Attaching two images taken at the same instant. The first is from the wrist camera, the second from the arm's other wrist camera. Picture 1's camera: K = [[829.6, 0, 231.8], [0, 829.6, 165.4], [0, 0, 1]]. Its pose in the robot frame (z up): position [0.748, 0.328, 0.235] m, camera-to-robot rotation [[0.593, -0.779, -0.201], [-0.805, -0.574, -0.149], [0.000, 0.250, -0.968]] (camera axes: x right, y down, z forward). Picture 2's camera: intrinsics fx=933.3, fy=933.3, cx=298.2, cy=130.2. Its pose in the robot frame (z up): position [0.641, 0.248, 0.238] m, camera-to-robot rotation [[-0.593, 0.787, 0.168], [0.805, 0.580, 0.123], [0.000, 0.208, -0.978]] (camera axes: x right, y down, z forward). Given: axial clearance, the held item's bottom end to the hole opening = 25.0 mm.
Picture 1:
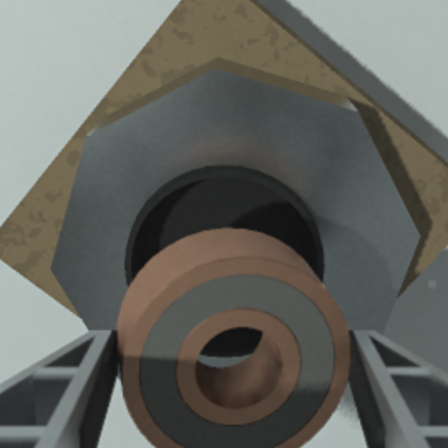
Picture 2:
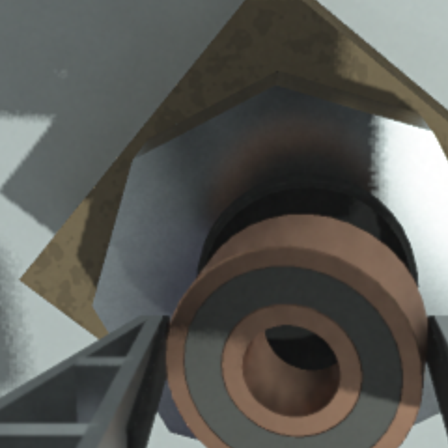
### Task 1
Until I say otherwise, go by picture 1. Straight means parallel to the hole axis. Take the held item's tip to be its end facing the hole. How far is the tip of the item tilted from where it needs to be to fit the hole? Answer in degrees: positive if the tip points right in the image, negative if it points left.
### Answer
-10°

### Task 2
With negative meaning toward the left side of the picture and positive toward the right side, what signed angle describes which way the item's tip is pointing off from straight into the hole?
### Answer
-10°

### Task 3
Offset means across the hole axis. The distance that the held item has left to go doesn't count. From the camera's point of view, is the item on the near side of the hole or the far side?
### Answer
The far side.

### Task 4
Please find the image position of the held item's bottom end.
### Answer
(223, 330)

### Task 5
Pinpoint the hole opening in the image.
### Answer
(224, 267)

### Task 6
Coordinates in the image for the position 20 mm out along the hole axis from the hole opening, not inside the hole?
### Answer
(223, 305)

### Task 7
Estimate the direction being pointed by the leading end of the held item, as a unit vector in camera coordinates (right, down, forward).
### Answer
[-0.18, -0.23, 0.96]

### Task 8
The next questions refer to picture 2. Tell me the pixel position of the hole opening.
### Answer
(307, 288)

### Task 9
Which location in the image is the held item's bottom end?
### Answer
(308, 328)

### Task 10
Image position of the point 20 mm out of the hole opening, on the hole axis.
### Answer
(308, 331)

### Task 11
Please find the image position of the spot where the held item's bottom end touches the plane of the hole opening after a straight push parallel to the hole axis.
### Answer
(306, 274)

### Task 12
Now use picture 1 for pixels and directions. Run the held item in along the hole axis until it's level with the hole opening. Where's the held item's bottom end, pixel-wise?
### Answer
(225, 279)

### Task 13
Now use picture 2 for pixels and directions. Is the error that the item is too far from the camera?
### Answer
No

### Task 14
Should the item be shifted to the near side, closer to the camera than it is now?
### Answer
No

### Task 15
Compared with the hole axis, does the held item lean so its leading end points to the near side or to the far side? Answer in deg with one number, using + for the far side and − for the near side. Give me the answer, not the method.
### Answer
-1
